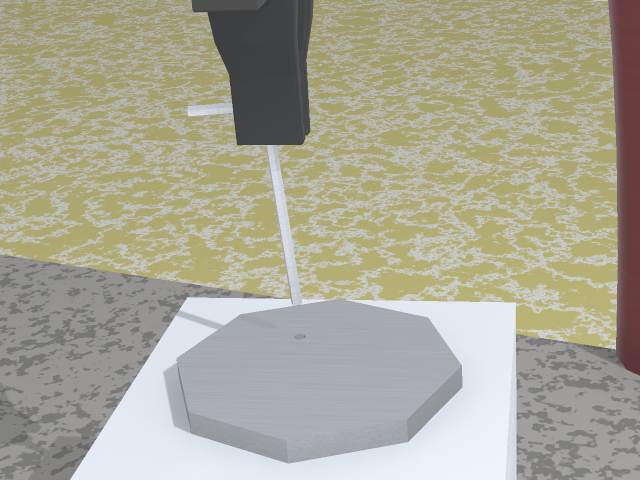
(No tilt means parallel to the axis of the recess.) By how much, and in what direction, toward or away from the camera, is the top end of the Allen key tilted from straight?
2° toward the camera

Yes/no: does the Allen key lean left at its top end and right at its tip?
yes

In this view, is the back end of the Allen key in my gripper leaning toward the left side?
Yes

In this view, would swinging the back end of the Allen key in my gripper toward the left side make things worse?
Yes
